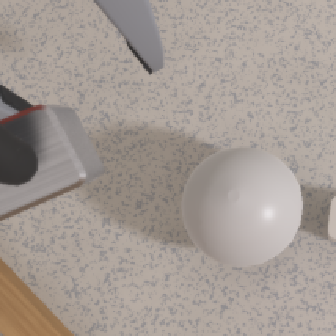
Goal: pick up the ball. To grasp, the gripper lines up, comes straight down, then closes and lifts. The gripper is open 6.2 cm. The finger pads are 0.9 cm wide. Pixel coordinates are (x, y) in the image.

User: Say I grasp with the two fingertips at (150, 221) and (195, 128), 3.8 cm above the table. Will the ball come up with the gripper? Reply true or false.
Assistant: false
